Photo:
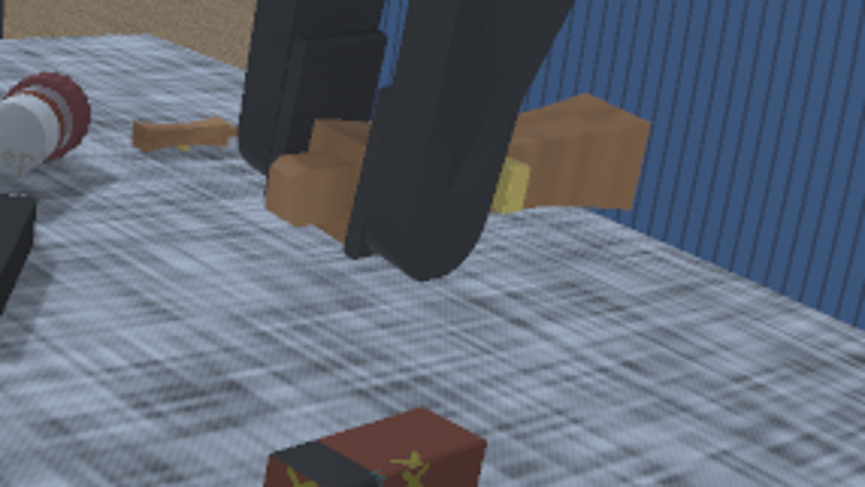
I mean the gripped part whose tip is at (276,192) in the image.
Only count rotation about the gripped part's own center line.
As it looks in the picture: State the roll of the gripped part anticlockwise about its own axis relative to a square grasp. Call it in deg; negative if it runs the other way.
5
